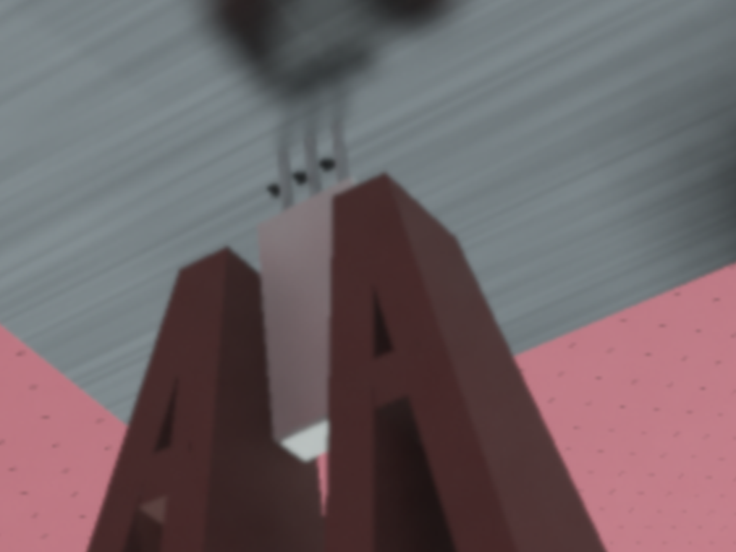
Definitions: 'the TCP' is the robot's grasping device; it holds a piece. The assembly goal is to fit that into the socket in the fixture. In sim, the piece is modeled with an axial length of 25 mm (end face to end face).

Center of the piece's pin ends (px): [309, 140]
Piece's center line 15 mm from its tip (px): [327, 302]
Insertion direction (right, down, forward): [0.07, -0.59, 0.80]
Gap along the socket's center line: 0 mm
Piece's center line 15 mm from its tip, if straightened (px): [302, 295]
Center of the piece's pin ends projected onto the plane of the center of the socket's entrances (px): [310, 136]
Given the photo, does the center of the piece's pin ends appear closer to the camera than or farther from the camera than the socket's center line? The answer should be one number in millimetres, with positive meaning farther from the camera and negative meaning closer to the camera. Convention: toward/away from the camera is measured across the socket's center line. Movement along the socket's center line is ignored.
-5
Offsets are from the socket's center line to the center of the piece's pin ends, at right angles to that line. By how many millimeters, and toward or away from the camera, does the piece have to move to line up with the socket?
5 mm away from the camera.
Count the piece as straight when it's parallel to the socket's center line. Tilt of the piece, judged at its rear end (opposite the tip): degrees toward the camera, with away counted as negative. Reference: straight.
-3°
